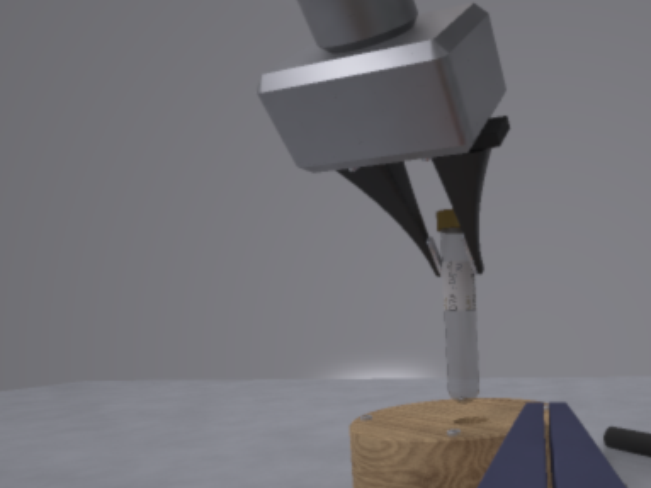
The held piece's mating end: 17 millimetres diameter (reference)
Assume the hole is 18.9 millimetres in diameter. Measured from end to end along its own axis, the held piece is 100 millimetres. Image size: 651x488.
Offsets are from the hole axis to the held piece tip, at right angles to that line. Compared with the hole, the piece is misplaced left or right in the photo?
Left
